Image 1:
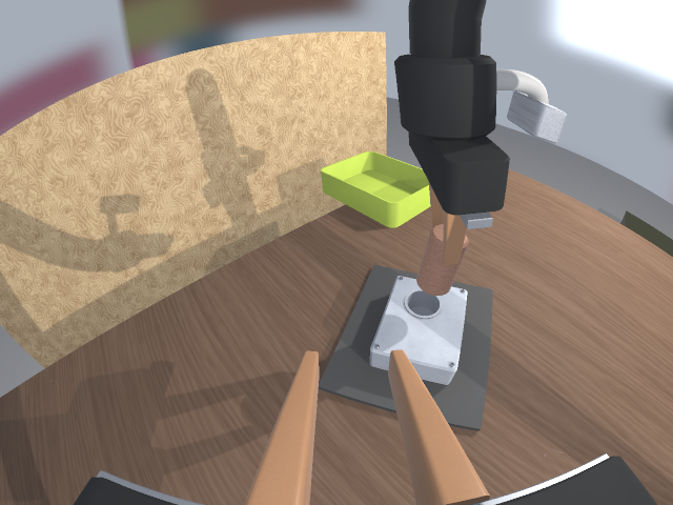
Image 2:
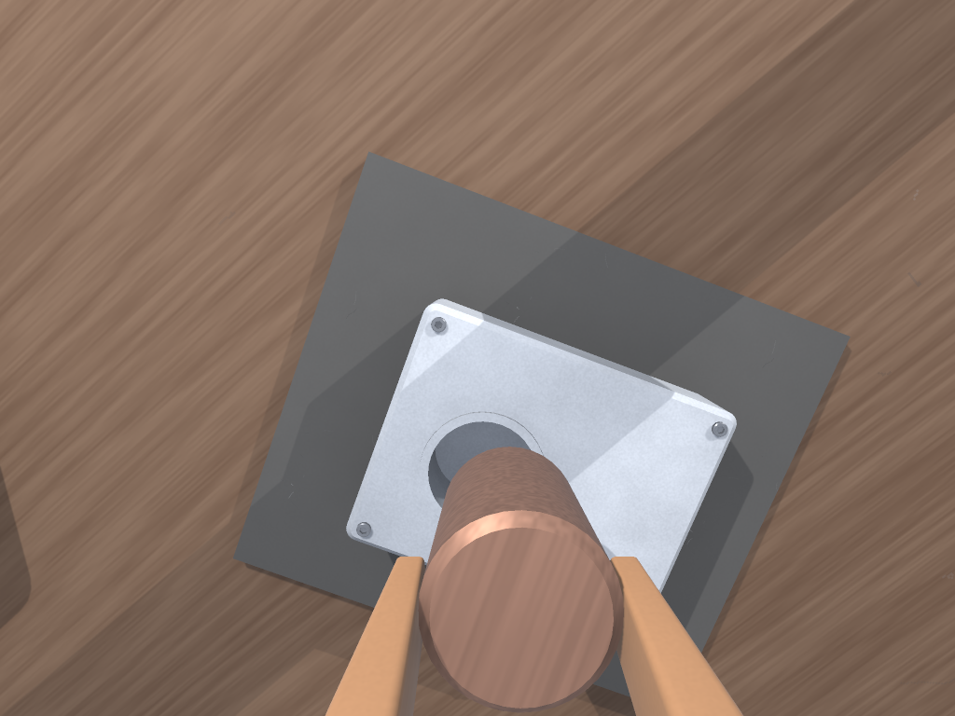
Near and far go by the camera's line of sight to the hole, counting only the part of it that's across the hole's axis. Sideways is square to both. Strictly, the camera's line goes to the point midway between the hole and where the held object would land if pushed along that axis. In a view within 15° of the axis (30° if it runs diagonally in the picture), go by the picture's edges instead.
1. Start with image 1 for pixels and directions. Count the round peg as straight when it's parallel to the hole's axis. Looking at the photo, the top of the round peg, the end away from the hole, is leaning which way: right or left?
right
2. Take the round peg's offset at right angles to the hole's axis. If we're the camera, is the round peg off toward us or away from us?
toward us
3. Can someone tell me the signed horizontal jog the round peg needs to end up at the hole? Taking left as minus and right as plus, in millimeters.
-5.0 mm
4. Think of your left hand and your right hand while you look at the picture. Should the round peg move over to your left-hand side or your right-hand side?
It should move over to the left-hand side.
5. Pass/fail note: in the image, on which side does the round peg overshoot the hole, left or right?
Right
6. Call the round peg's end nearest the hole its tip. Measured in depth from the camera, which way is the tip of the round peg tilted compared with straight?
Toward the camera
